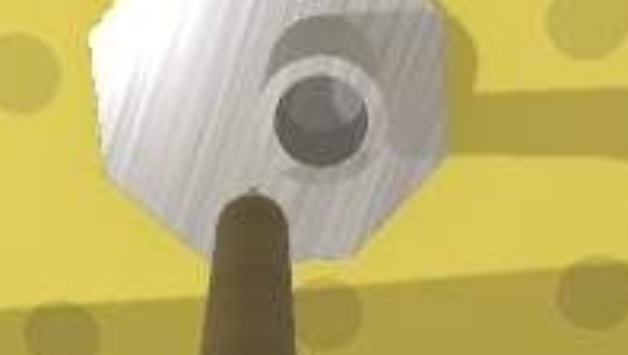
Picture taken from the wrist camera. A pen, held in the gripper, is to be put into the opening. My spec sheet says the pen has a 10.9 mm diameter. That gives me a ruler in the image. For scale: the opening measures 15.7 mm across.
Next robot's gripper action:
Tilt the pen's rear end 2.6° to the left, pivoting on its leading end. Shift the pen 0.0110 m to the right and 0.0110 m toward the top of the picture. Then guide it straight in.
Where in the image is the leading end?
[253, 190]
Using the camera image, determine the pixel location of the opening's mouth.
[321, 121]
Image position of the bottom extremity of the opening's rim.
[320, 167]
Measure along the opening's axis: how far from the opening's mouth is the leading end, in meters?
Hard to tell from nearly end-on: probably 0.0000 to 0.0220 m. A look from the side would help.
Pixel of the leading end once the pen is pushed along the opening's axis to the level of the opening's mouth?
[254, 184]
